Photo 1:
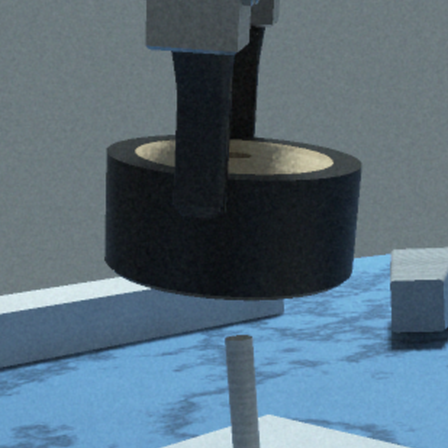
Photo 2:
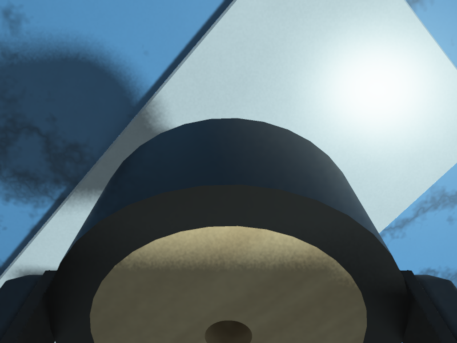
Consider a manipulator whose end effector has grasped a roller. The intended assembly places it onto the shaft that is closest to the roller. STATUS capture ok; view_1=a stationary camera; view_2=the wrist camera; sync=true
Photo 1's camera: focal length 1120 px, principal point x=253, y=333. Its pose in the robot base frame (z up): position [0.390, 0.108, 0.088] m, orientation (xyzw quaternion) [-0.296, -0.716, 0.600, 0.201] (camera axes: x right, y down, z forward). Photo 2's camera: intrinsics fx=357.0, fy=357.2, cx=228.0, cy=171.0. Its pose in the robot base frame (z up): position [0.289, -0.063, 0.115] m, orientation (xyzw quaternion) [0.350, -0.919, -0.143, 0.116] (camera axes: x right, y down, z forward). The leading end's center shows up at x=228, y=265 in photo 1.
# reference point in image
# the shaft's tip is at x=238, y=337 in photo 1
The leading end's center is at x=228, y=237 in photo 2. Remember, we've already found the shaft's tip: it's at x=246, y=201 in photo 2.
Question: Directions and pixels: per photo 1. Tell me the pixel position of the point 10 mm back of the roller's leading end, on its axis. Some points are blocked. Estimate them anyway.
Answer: x=231, y=210
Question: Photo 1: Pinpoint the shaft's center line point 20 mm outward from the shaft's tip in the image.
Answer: x=231, y=230
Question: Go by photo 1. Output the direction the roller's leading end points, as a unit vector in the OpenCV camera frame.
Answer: [-0.06, 0.95, 0.32]
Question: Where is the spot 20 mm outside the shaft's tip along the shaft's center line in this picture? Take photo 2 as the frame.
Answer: x=265, y=253
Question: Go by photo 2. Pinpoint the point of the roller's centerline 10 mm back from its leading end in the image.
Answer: x=228, y=279
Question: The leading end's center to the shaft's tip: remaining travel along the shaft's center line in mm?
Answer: 14.4 mm
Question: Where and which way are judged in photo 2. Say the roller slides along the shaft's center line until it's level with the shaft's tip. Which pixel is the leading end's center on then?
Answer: x=220, y=201
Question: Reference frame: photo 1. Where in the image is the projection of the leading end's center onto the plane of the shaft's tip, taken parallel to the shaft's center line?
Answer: x=234, y=344
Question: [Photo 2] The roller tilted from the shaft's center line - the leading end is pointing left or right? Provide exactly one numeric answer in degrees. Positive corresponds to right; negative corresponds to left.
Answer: 8
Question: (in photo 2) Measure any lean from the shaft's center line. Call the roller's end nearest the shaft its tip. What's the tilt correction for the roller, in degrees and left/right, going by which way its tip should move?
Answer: 8° left
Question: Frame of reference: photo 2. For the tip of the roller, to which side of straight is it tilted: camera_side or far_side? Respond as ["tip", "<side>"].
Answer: ["tip", "camera_side"]
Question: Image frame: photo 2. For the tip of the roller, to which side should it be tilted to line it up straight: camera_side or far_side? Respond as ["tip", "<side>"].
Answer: ["tip", "far_side"]
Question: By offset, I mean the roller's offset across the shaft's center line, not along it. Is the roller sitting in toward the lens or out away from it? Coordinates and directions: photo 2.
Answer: in
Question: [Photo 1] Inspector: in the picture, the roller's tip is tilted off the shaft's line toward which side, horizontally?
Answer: Left
